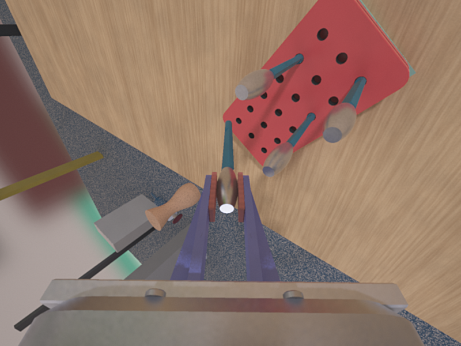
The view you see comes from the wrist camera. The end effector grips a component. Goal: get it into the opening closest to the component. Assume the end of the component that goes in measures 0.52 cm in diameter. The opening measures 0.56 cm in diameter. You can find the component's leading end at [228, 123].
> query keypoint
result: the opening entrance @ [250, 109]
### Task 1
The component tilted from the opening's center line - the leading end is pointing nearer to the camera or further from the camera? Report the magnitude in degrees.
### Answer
25 degrees further
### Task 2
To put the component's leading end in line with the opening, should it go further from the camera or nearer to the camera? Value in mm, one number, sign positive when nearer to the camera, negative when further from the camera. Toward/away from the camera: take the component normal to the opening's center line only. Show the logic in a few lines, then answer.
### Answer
Leading end at [228, 123], opening at [250, 109]
Gap along the axis ≈ 28.5 mm
Pushed straight in, it lands at [247, 109]
Its miss has a component of 2.7 px further from the camera
Scale that way ≈ 1.01 px/mm
Offset = 2.7 / 1.01 = 2.7 mm
Answer: 2.7
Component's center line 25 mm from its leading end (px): [228, 141]
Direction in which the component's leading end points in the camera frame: [0.01, -0.65, 0.76]
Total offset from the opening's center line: 2.8 mm
